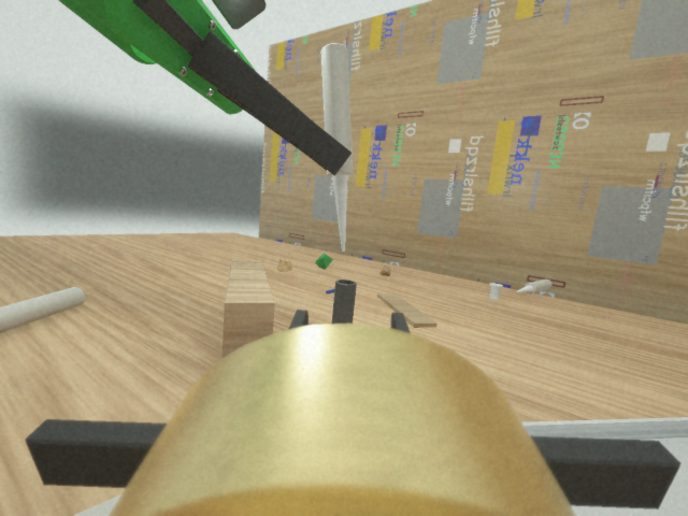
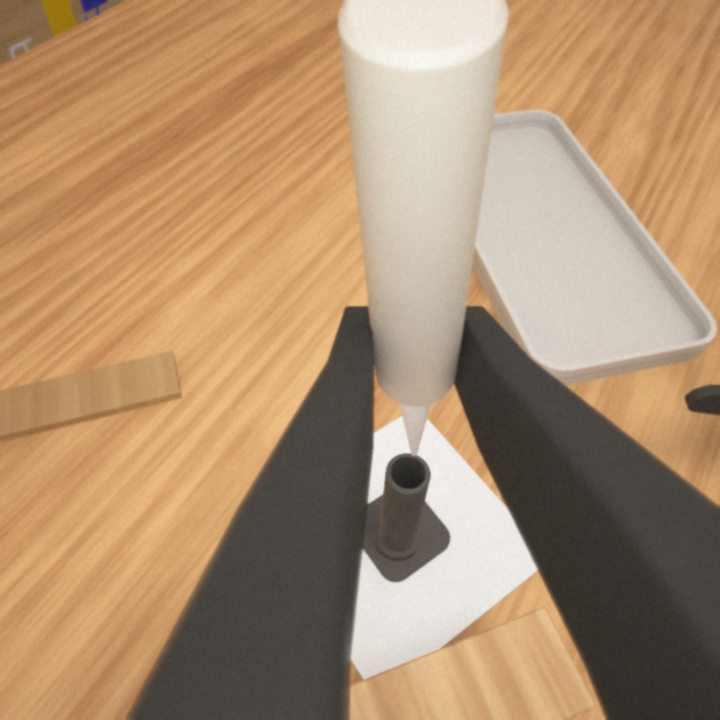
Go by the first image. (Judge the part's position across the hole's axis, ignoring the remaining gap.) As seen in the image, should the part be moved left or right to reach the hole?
Right
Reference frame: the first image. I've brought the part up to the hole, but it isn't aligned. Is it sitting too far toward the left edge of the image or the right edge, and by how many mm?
The left edge, 3.6 mm
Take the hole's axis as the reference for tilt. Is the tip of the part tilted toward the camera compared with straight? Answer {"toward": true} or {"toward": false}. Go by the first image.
{"toward": true}
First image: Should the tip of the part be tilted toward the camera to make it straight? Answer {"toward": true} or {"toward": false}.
{"toward": false}
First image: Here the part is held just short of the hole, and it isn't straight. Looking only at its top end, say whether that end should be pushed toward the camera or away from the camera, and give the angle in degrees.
Toward the camera, 5°
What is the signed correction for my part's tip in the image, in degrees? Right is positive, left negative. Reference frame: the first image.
-8°
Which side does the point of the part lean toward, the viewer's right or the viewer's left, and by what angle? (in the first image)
The viewer's right, 8°
